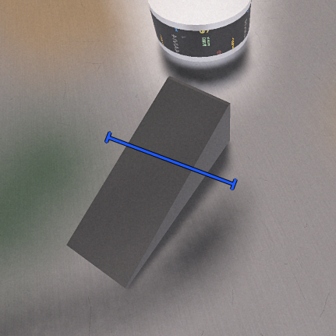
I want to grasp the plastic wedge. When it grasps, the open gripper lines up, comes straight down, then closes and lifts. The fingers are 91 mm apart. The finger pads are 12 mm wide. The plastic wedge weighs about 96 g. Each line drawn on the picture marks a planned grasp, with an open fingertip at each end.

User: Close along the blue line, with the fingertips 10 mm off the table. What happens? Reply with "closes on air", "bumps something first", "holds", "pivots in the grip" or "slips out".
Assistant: holds
